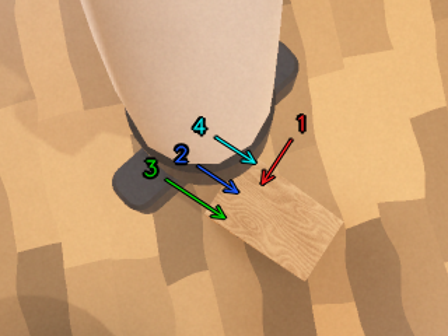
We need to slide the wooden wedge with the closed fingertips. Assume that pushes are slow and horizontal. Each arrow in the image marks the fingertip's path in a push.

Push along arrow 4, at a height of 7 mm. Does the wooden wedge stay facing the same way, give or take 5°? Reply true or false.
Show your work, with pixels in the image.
The push goes from [215, 137] to [254, 162].
In the image, it goes mostly right.
The center of mass is at [262, 209].
The push's line passes above the center of mass.
Pushing right, above the center of mass, turns it clockwise.
Answer: false
